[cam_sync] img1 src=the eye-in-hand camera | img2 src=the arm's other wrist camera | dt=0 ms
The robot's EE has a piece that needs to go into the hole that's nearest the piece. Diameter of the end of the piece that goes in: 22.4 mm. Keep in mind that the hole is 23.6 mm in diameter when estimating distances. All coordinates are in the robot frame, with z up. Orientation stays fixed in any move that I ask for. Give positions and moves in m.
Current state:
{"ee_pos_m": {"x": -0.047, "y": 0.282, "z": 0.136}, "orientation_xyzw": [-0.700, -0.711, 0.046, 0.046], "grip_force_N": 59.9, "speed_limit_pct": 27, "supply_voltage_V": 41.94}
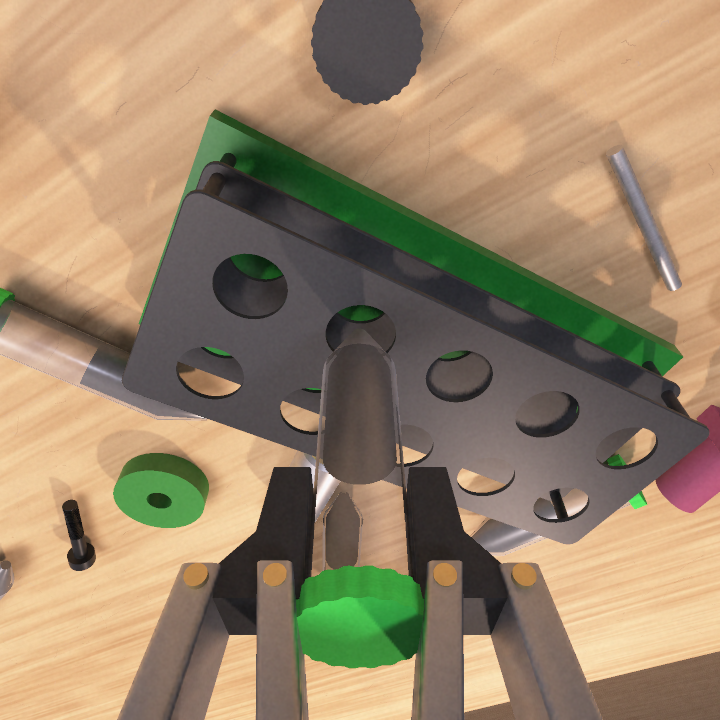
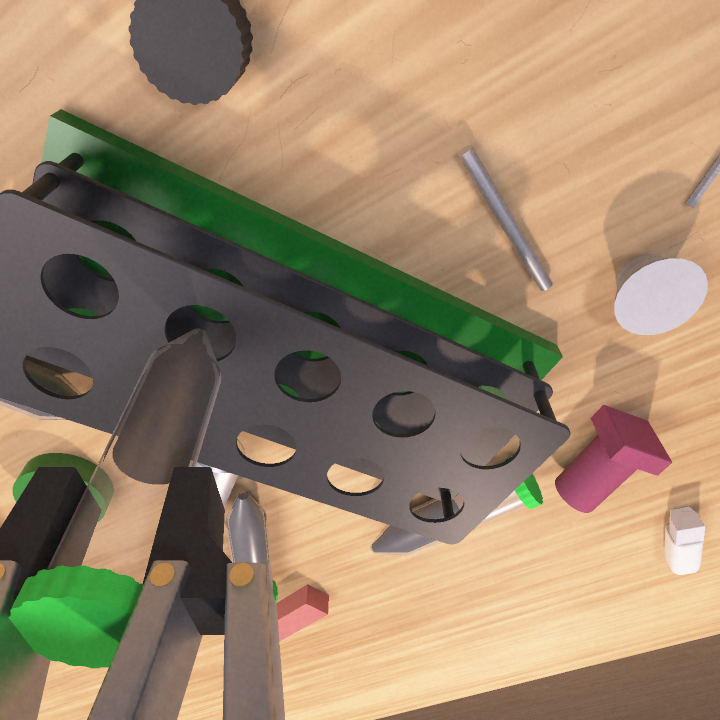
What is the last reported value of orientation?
[-0.700, -0.711, 0.046, 0.046]
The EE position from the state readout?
{"x": -0.047, "y": 0.282, "z": 0.136}
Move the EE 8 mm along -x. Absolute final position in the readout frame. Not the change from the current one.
{"x": -0.055, "y": 0.282, "z": 0.136}
